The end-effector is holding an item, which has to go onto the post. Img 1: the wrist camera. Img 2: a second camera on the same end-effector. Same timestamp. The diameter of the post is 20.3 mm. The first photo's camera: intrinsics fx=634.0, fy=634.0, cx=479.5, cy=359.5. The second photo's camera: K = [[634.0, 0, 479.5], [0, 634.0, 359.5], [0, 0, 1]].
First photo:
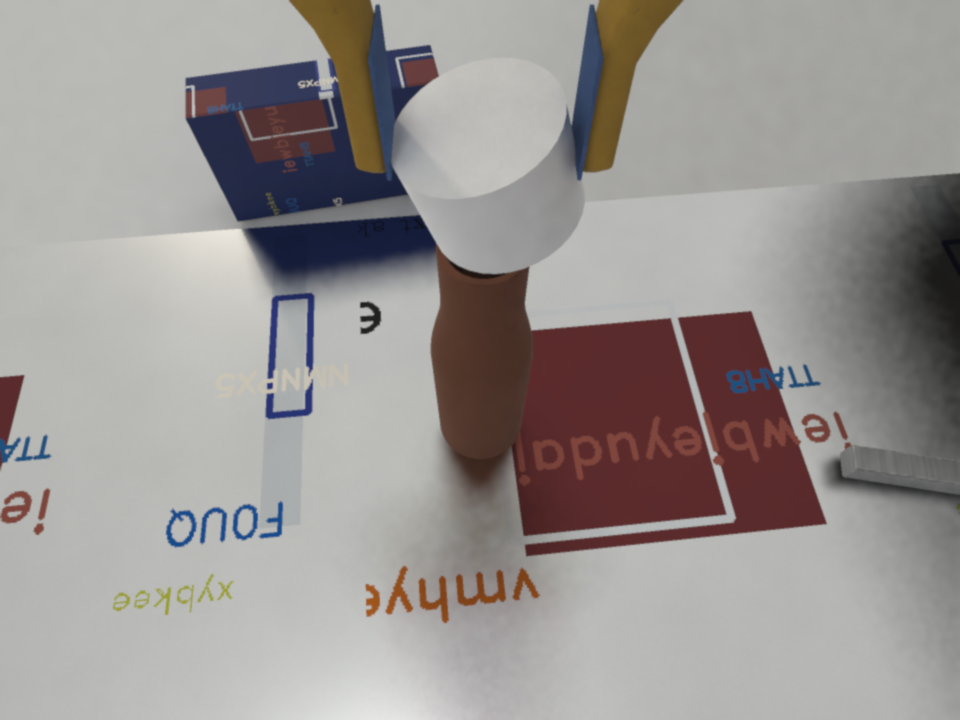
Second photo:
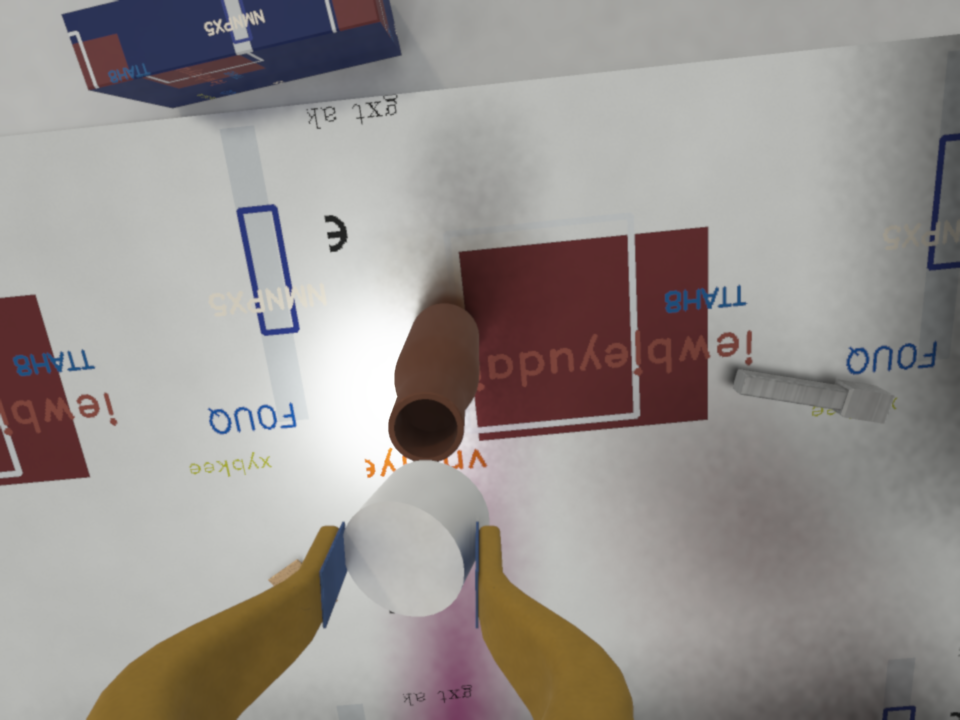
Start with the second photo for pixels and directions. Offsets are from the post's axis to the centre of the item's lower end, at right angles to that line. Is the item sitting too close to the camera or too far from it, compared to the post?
Too far

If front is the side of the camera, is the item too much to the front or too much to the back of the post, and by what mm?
Too much to the back, 10 mm.

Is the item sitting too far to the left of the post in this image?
No

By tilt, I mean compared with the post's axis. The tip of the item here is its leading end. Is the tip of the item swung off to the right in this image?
Yes.

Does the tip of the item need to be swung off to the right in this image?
No.

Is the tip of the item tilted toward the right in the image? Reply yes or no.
yes

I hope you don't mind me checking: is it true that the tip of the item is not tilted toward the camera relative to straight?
No
